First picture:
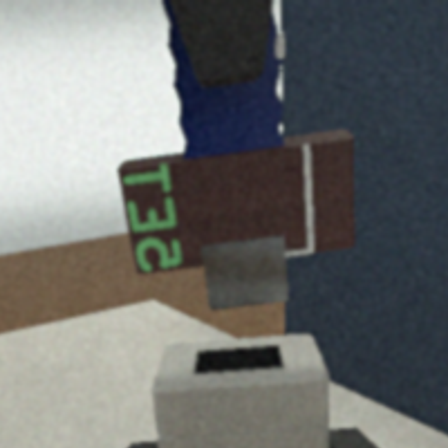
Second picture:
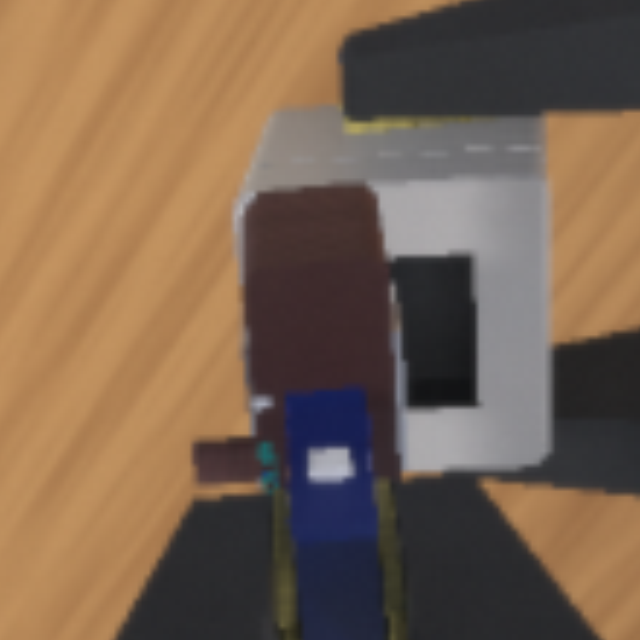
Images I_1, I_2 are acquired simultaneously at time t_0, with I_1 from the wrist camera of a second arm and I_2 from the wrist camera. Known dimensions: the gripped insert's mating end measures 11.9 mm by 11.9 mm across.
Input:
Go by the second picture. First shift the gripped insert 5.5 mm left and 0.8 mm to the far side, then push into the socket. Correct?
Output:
No. That move goes the wrong way. Swing the gripped insert's rear end 7° left, pivoting on its tip. Move the gripped insert 5.5 mm right and 0.8 mm to the far side. Then guide it straight in.

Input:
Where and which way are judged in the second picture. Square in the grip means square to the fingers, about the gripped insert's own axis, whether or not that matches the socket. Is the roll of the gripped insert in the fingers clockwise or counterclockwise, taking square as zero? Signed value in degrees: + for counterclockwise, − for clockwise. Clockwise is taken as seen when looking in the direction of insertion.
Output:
0
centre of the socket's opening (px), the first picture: [238, 358]
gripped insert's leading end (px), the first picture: [247, 294]
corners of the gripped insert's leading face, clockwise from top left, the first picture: [212, 287], [280, 279], [286, 301], [211, 310]
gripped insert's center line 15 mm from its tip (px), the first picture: [237, 189]
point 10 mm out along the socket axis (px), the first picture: [234, 292]
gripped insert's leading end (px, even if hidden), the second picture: [323, 357]
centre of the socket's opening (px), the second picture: [395, 336]
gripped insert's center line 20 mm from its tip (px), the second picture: [332, 479]
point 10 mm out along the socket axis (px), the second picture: [388, 385]
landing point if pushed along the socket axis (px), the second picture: [331, 315]
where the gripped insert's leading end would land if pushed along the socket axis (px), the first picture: [250, 349]
